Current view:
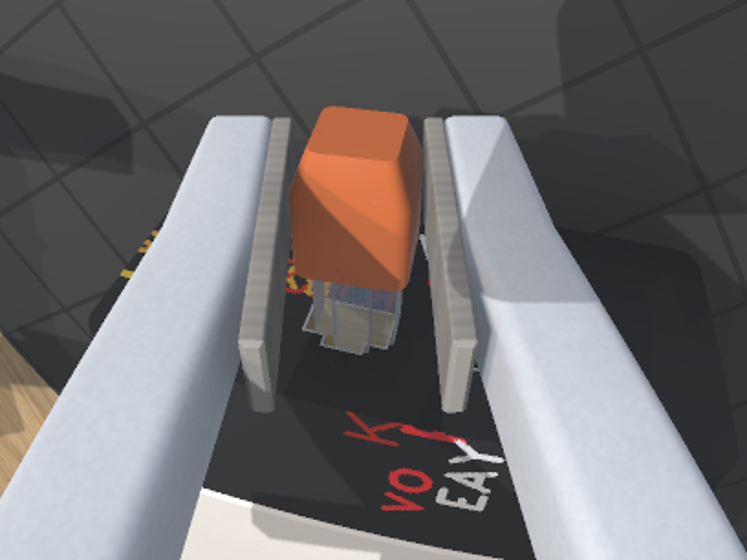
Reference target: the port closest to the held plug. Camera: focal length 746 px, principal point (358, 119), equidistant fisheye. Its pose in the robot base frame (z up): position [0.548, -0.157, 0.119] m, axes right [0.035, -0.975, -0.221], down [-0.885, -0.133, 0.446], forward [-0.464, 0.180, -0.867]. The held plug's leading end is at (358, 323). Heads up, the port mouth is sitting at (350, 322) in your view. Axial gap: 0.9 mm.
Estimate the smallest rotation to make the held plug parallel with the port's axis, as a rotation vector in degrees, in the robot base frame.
[0, 6, -4]
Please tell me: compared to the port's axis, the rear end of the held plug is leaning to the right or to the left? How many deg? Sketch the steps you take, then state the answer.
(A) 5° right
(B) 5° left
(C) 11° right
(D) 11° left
Tip at (358, 323)
30 mm back along its center line: (358, 161)
If it were straight, that would be at (382, 151)
The difference has a component of 21.7 px to the left
At about 8.1 px/mm, that's 21.7 / 8.1 = 2.7 mm
Its rear end leans asin(2.7 / 30) = 5° that way, so its tip points to the right
Final answer: B
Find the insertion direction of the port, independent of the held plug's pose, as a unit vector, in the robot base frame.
[-1.00, 0.06, 0.00]
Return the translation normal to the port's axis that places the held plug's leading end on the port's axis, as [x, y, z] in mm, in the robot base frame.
[0.1, 1.3, -0.8]
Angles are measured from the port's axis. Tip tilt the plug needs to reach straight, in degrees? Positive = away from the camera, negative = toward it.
-6°
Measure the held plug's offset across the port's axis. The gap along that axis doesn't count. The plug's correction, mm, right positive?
-1.2 mm
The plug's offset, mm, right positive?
1.2 mm
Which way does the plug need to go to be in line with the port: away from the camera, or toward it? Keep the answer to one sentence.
It needs to go away from the camera.
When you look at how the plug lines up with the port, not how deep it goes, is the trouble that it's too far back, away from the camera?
No
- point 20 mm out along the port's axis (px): (364, 215)
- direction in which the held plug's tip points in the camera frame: [0.00, 0.83, 0.55]
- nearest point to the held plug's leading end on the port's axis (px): (351, 318)
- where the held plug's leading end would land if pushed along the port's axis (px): (358, 328)
